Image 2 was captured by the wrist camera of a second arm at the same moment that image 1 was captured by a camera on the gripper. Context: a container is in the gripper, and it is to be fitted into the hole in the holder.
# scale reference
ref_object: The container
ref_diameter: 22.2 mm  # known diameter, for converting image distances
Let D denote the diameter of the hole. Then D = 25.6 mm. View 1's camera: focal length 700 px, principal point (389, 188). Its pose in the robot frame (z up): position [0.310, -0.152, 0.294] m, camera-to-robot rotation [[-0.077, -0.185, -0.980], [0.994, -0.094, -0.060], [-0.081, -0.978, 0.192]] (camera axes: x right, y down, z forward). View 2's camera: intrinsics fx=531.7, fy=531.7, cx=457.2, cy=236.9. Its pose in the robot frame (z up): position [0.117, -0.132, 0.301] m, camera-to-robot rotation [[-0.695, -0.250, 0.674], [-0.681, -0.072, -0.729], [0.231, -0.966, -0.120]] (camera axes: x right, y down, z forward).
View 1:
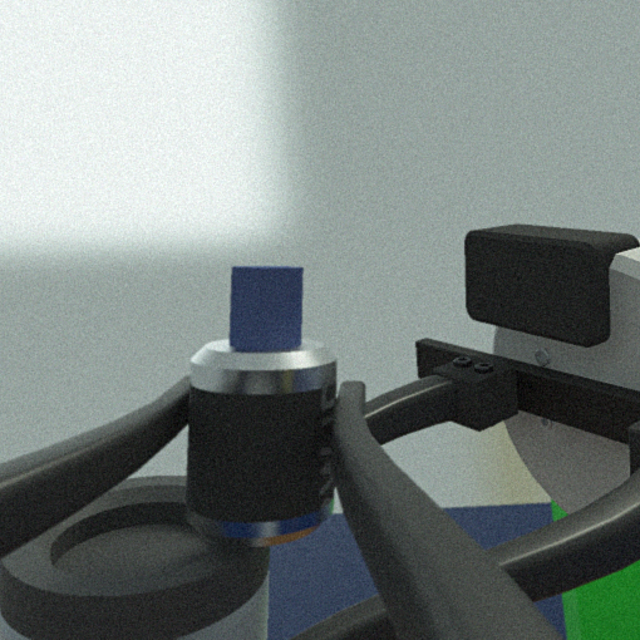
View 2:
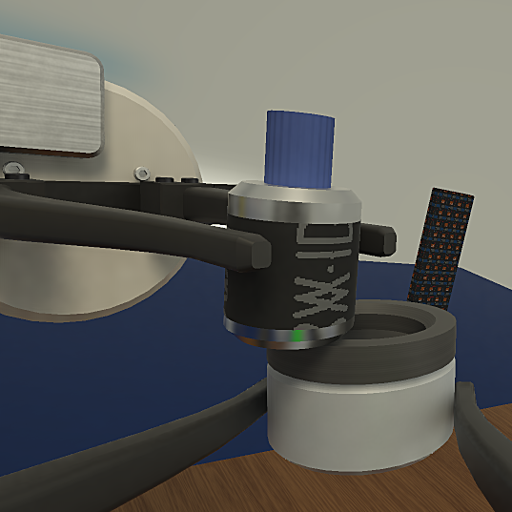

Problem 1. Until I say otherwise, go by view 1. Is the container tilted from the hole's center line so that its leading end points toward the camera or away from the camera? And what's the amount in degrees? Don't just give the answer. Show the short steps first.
Leading end at (260, 521)
30 mm back along its center line: (266, 321)
If it were straight, that would be at (267, 323)
The difference has a component of 2.8 px away from the camera
At about 1.25 px/mm, that's 2.8 / 1.25 = 2.2 mm
Its back end leans asin(2.2 / 30) = 4° that way, so its leading end points toward the camera
=> Toward, 4°
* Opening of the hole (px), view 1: (143, 524)
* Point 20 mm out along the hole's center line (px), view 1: (148, 391)
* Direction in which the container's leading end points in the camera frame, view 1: [-0.01, 1.00, -0.09]
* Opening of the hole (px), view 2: (364, 318)
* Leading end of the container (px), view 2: (290, 332)
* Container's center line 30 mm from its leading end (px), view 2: (299, 164)
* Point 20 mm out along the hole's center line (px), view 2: (365, 222)
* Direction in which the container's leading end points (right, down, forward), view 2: [-0.09, 0.99, 0.13]
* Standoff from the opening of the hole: 0.8 mm
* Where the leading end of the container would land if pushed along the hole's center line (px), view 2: (290, 336)
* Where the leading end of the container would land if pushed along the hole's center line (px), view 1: (260, 527)
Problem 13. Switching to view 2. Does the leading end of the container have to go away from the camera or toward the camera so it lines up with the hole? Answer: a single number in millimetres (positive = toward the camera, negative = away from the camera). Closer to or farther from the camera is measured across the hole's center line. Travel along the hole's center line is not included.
-10.9
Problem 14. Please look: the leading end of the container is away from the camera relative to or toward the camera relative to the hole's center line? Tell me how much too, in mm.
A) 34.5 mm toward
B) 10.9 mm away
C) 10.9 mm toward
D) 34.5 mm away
C
